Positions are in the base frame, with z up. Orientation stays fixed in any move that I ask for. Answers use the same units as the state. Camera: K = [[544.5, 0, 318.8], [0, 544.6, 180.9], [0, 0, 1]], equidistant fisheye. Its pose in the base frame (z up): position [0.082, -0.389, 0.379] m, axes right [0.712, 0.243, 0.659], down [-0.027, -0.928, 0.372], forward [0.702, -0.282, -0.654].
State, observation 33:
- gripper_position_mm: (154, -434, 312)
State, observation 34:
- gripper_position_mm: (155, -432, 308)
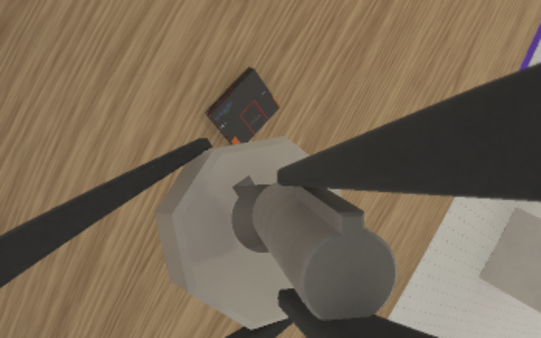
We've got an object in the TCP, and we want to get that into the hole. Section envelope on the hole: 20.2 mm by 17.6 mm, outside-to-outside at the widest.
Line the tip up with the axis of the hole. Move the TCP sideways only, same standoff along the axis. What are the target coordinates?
(153, -434, 308)
